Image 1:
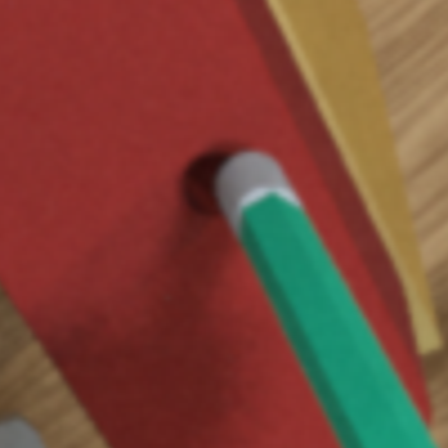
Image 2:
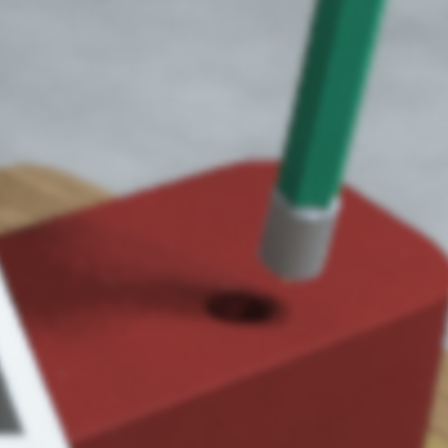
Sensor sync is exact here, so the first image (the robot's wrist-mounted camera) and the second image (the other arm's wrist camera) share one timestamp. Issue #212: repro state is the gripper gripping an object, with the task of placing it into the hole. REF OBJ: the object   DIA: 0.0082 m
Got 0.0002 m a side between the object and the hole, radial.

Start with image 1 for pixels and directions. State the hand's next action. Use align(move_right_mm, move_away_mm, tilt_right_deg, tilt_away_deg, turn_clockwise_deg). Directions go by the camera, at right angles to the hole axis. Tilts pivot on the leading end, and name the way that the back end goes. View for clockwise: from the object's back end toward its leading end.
align(-4.0, 4.7, -10, 2, 0)
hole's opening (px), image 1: (216, 189)
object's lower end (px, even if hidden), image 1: (248, 182)
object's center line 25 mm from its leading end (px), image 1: (298, 276)
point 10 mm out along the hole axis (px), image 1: (218, 227)
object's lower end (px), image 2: (289, 263)
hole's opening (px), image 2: (238, 303)
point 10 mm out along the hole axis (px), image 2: (245, 235)
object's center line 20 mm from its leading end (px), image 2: (320, 135)
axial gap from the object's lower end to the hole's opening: 8.0 mm
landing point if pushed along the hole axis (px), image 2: (282, 317)
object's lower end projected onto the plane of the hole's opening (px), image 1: (245, 152)

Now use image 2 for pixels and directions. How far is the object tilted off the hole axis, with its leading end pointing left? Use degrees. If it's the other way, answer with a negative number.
5

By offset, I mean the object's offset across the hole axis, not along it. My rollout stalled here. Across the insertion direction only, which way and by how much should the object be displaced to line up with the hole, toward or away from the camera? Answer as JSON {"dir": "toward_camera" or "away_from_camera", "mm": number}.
{"dir": "away_from_camera", "mm": 2.1}
